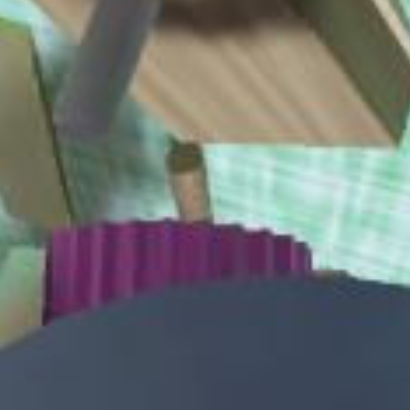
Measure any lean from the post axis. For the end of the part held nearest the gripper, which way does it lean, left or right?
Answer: right
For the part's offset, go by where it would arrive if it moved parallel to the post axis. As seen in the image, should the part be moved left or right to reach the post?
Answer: Left
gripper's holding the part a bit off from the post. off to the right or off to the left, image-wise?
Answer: to the right
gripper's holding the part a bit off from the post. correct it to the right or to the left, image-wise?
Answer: to the left
